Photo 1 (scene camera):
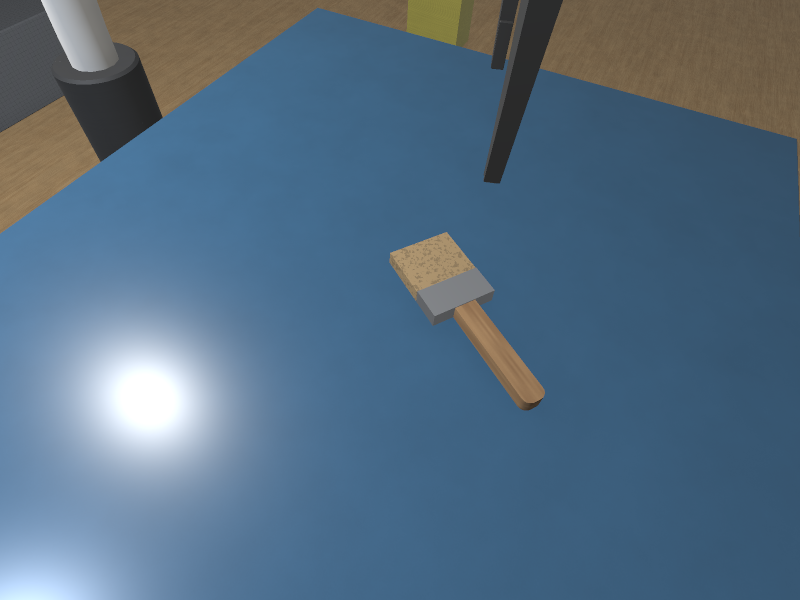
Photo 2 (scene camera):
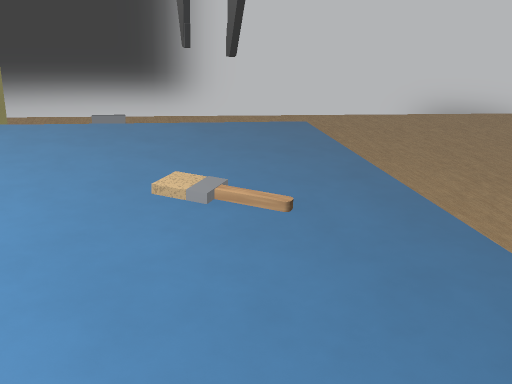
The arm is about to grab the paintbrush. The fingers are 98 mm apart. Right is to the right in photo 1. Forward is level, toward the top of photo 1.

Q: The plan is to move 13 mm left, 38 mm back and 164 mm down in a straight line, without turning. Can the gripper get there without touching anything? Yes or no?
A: No
